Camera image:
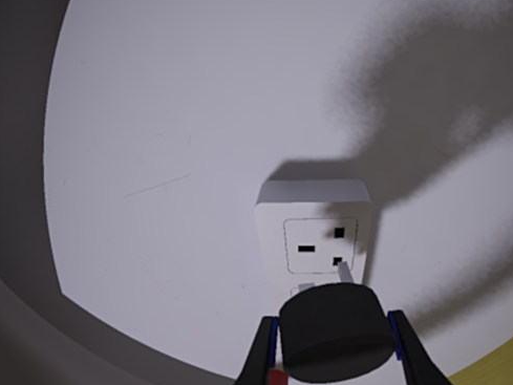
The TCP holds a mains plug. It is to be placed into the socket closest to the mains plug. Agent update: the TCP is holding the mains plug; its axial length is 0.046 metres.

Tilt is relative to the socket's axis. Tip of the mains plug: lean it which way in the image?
Right

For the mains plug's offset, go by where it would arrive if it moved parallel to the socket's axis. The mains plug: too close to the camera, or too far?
Too far

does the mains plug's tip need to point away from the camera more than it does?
no
